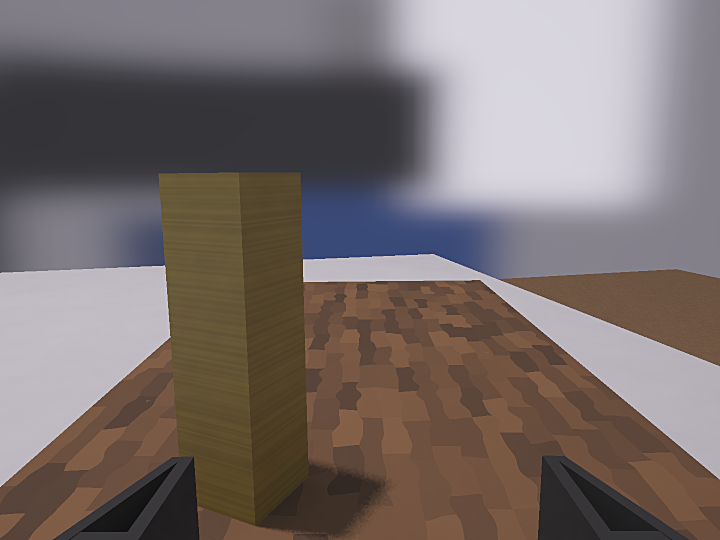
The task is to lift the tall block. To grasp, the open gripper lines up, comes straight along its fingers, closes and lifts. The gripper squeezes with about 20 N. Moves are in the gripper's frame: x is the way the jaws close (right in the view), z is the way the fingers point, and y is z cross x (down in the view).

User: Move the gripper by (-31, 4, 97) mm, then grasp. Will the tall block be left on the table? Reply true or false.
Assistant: true

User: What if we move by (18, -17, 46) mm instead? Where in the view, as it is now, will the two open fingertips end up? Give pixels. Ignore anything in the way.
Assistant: (320, 332) and (557, 331)

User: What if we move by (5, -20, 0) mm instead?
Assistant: (220, 396) and (576, 394)
